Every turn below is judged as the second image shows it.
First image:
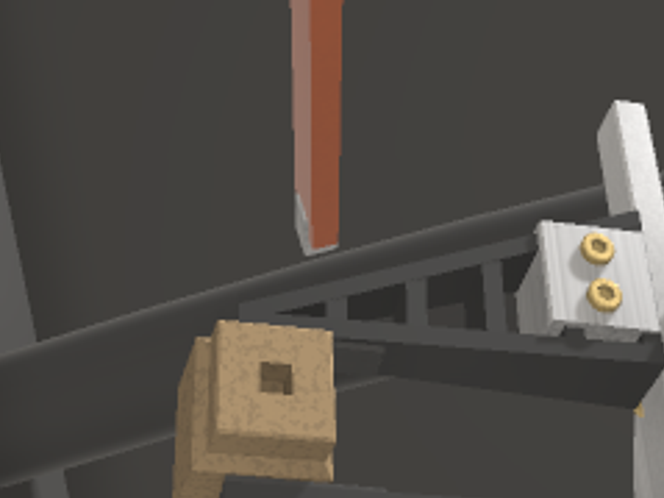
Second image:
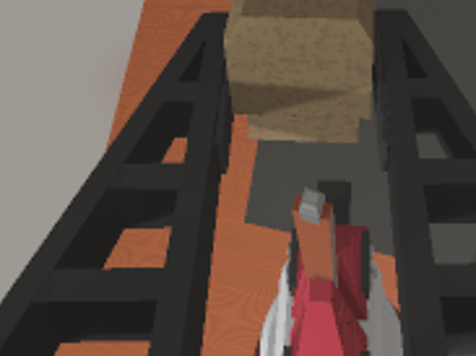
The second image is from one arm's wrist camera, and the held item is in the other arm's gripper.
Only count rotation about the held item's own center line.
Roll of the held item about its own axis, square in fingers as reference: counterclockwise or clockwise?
clockwise
